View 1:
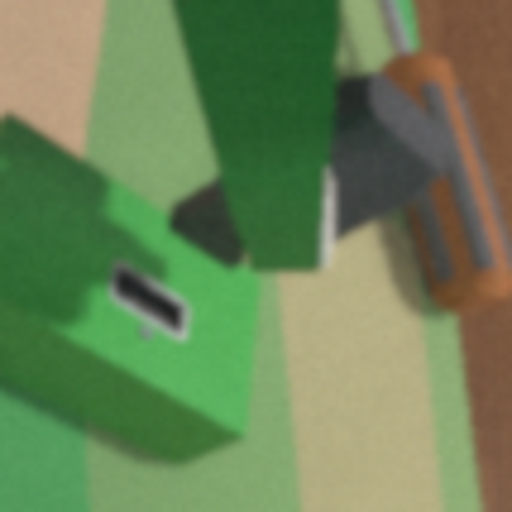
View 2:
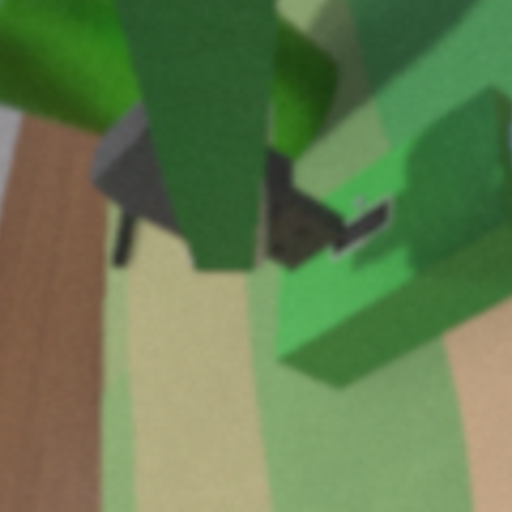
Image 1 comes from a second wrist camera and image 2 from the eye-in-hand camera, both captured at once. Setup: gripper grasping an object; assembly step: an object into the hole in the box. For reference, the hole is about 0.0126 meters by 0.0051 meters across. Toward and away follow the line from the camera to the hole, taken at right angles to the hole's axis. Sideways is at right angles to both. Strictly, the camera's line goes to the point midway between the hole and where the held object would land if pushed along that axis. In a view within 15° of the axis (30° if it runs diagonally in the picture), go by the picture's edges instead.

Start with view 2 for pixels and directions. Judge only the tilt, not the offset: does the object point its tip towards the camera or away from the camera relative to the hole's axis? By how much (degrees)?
0°

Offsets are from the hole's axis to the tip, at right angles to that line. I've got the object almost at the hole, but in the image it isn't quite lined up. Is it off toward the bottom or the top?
bottom

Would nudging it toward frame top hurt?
No

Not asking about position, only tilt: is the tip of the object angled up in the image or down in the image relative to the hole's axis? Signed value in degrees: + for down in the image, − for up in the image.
0

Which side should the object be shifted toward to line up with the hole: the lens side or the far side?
the far side

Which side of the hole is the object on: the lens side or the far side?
the lens side
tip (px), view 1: [199, 239]
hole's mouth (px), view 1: [150, 300]
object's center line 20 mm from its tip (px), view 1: [309, 176]
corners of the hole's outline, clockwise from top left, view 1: [118, 264], [185, 306], [181, 336], [112, 294]
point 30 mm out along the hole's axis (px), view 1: [315, 208]
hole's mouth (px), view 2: [360, 227]
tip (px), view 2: [319, 244]
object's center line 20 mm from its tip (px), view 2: [213, 186]
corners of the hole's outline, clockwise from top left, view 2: [334, 233], [388, 197], [388, 222], [333, 257]
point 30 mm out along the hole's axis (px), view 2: [208, 140]
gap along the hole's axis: 7.8 mm
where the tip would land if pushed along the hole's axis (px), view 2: [356, 266]
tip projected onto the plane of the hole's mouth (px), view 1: [161, 262]

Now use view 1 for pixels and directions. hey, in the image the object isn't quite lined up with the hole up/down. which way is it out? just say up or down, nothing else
up
